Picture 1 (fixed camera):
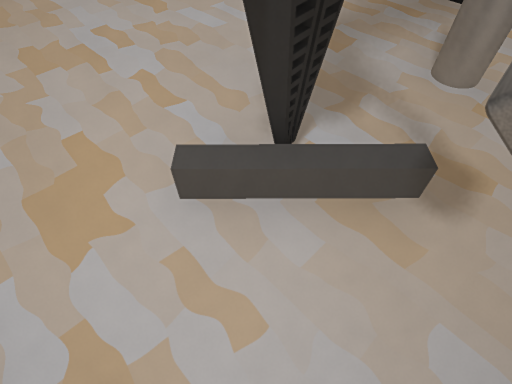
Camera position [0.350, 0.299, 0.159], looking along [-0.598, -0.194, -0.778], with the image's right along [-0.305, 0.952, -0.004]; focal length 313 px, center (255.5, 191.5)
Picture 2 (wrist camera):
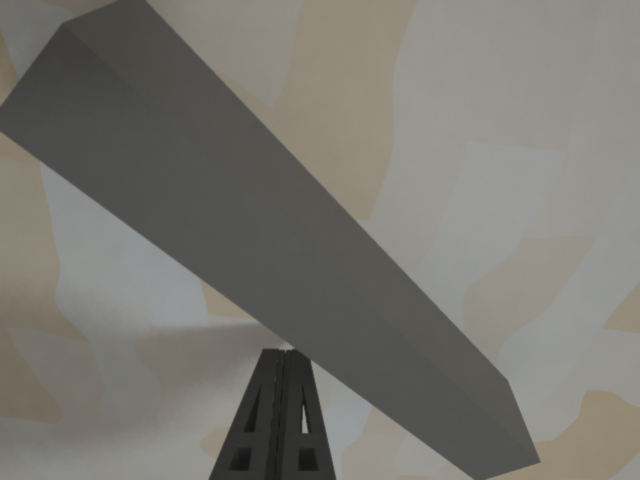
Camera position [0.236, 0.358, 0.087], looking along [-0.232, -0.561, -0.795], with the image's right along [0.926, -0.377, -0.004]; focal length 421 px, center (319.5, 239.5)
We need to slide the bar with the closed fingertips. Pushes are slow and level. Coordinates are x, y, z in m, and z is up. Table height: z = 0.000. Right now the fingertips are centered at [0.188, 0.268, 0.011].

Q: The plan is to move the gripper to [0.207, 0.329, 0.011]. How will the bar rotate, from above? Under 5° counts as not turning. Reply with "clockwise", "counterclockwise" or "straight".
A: clockwise

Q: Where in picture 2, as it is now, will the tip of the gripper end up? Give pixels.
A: [242, 157]

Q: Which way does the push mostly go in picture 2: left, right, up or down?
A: up

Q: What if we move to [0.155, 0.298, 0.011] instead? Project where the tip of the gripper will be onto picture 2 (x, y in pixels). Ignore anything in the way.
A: [127, 322]
